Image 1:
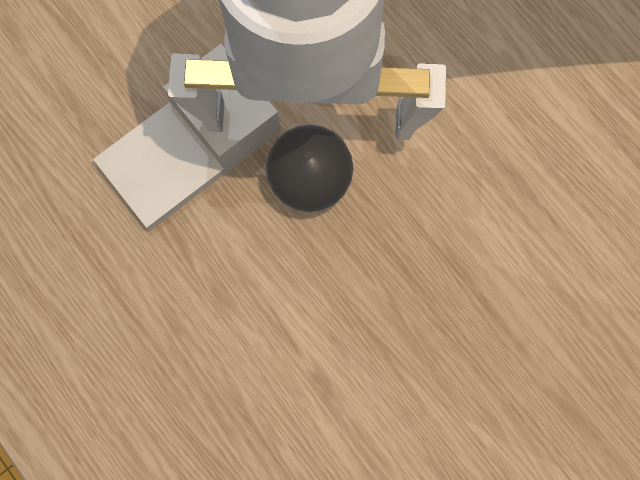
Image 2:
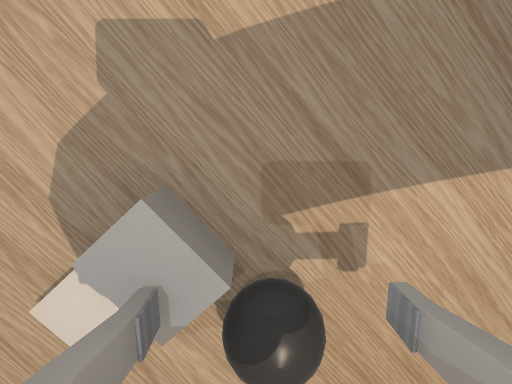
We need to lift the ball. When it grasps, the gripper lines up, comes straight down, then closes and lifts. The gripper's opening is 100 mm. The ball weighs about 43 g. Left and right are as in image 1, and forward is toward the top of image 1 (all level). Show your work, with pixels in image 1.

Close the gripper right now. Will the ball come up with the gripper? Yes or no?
Open fingertips: (223, 117) and (395, 124)
Their height above the table: 40 mm
Way in: clear.
The fingers overlap it by 6 mm from their tips.
They meet a corner or a slope.
That's too steep for friction to hold.
Answer: No
